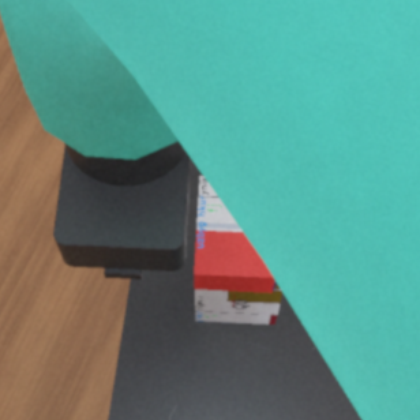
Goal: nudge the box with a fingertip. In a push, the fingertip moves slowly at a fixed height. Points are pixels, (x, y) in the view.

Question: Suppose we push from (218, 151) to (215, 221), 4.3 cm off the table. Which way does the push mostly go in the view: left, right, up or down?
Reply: down

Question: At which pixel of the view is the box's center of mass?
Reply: (239, 253)

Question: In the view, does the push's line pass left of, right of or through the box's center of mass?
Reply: Left of it

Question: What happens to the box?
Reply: It slides, and turns counterclockwise by about 15° (seen from above).
